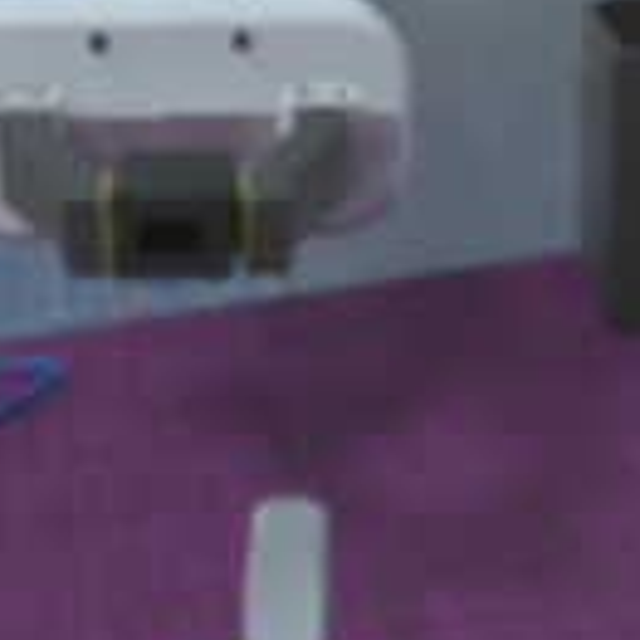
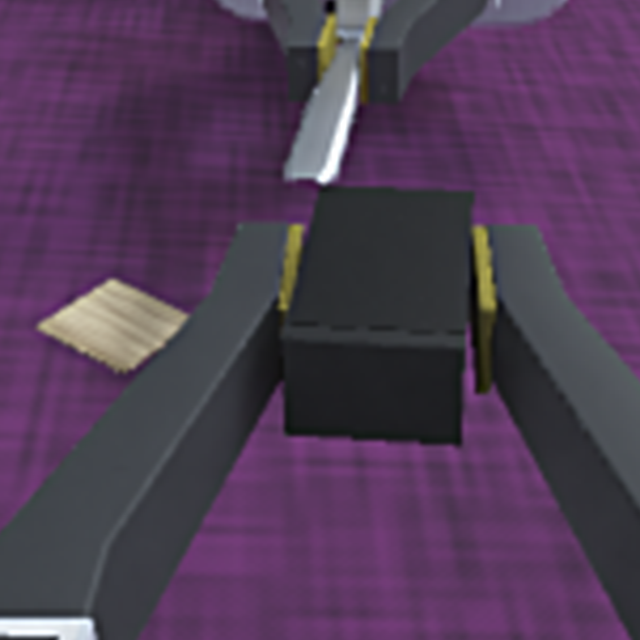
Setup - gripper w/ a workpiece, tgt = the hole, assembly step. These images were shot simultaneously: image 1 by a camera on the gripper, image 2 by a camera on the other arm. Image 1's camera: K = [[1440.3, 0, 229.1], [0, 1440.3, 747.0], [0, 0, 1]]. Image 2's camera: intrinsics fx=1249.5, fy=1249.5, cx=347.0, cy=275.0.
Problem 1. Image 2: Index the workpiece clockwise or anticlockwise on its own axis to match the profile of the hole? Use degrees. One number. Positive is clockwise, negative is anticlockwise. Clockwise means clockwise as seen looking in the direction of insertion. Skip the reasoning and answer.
-0.9

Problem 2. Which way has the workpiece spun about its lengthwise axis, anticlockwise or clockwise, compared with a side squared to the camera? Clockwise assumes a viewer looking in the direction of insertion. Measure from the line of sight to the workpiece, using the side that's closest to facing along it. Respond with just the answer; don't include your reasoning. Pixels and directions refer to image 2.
clockwise

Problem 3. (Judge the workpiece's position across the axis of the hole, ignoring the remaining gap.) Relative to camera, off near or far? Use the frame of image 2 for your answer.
Far

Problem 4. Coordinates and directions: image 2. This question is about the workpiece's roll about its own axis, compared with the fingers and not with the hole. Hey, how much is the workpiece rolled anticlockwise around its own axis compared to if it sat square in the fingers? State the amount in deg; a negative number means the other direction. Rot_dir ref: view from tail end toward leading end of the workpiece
0.0
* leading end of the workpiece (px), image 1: [289, 505]
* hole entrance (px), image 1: [170, 238]
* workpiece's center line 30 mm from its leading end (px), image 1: [286, 595]
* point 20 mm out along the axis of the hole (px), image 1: [162, 269]
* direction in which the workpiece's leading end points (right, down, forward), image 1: [0.05, -0.56, 0.82]
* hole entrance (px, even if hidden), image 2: [396, 232]
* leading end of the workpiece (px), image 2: [307, 184]
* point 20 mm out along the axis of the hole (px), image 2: [405, 170]
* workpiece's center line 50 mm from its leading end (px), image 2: [339, 84]
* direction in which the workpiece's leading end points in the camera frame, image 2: [-0.12, 0.54, -0.84]
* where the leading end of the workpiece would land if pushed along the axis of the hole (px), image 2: [256, 361]
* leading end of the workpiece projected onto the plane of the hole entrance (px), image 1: [290, 374]
